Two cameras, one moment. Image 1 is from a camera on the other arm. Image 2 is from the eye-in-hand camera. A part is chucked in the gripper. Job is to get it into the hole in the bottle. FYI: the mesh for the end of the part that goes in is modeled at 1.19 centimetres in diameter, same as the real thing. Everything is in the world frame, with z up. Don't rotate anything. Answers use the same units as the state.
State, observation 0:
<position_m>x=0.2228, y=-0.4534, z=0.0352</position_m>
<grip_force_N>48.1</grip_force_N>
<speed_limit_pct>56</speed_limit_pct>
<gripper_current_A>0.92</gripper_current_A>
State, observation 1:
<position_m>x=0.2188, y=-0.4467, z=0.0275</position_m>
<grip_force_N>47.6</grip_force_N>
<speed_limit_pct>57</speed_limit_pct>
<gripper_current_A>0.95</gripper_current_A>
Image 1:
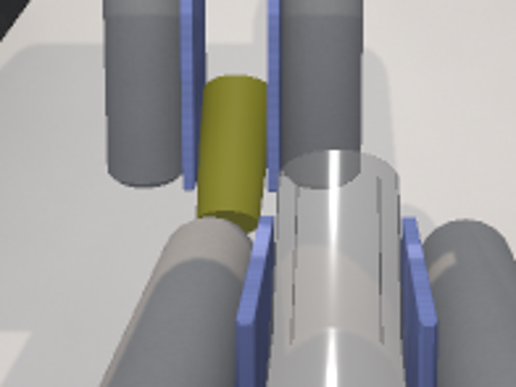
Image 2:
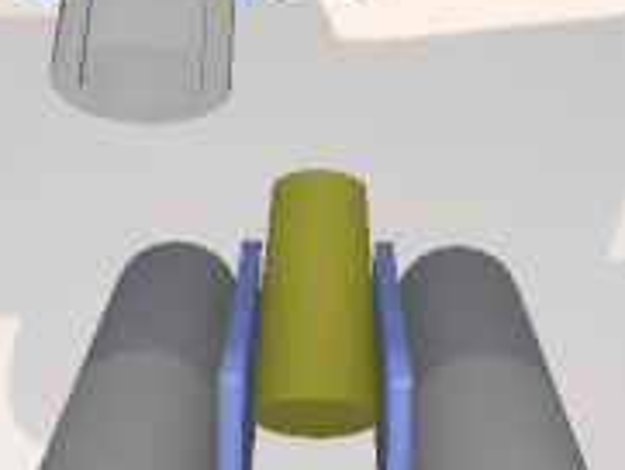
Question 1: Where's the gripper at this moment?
x=0.2188, y=-0.4467, z=0.0275

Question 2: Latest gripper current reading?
0.95 A

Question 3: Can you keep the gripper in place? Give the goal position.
x=0.2188, y=-0.4467, z=0.0275
